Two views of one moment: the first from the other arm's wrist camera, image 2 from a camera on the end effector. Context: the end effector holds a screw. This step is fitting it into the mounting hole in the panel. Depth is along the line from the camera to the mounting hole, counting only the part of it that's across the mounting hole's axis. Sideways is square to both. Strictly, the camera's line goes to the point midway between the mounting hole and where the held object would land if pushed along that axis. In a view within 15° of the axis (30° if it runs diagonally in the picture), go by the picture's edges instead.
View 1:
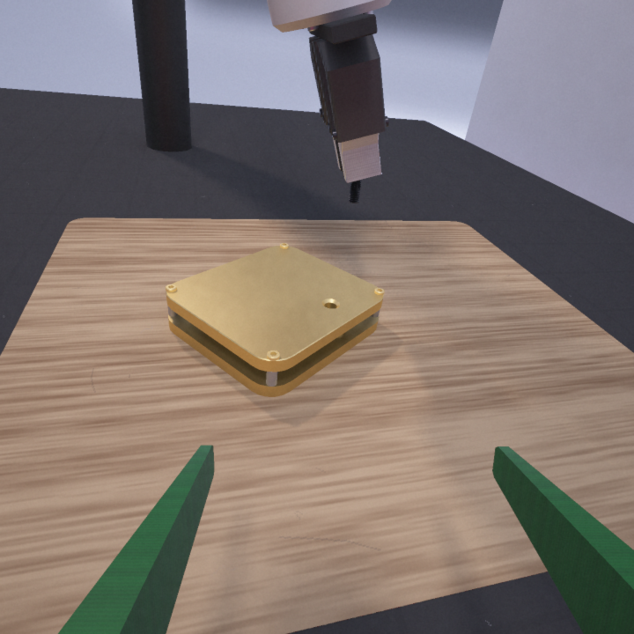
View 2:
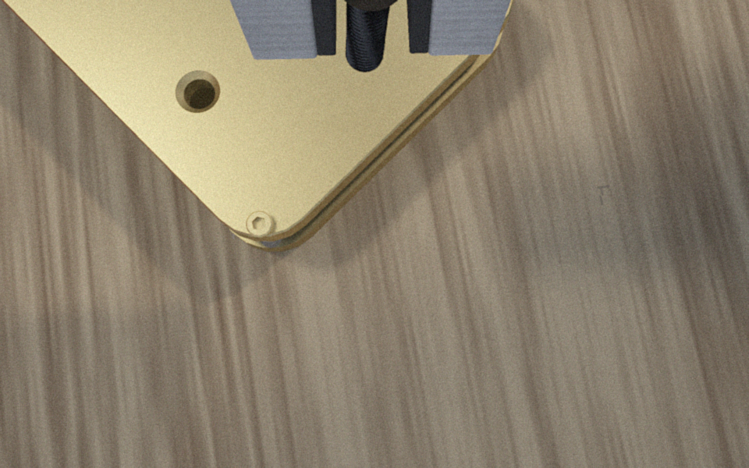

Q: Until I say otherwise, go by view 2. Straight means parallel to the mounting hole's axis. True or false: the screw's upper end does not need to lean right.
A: true
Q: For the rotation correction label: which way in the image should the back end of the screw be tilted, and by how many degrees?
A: Left, 4°
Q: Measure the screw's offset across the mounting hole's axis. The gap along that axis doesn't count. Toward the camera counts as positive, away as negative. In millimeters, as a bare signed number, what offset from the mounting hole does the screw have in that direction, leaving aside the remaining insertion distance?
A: 24
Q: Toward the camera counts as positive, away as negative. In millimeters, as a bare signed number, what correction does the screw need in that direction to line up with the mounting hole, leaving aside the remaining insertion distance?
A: -24
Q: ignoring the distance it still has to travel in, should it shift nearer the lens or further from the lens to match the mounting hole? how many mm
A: further from the lens, 24 mm
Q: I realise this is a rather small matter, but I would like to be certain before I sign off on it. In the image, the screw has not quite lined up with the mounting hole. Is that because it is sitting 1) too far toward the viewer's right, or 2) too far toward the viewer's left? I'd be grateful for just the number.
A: 1
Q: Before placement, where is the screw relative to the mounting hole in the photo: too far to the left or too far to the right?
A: It's too far to the right.
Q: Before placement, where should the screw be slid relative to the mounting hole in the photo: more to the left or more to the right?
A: It should be slid more to the left.
